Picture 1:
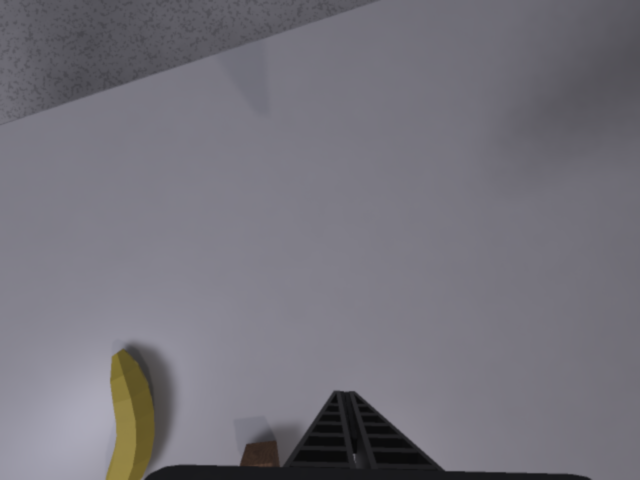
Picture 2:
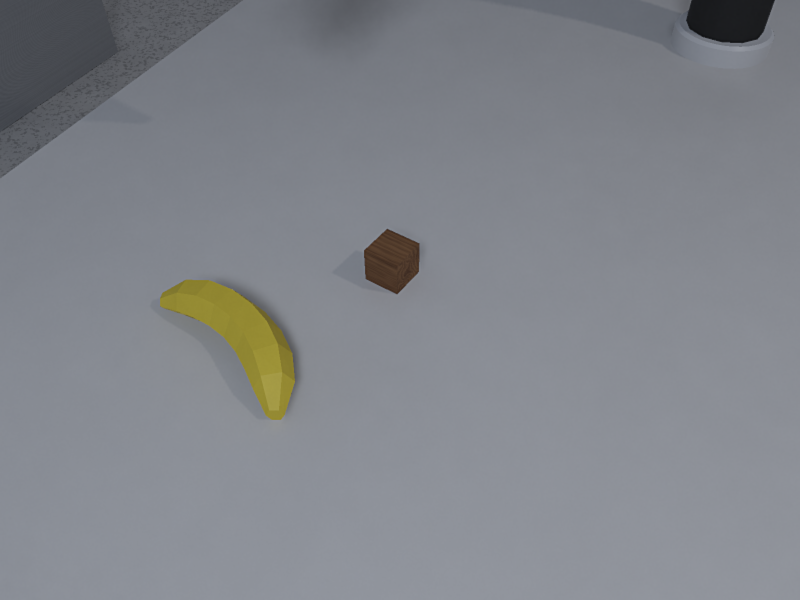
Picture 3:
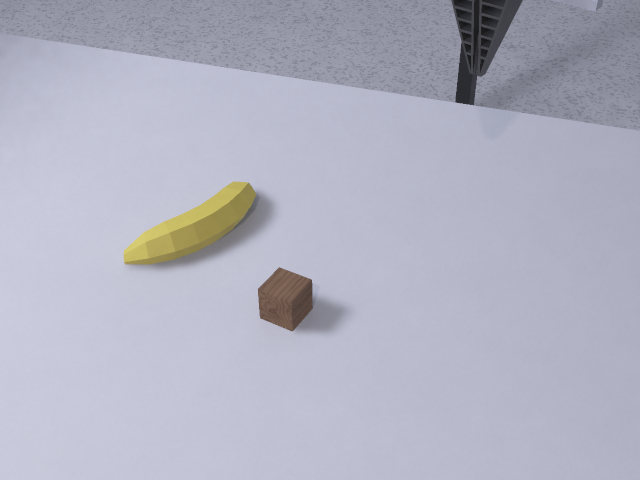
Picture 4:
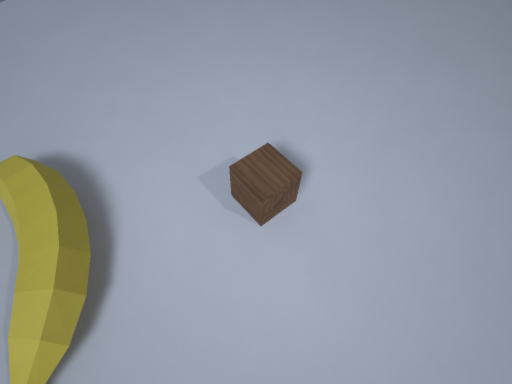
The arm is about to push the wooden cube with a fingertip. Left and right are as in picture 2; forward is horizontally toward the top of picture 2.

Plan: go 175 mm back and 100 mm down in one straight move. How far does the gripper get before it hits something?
All the way
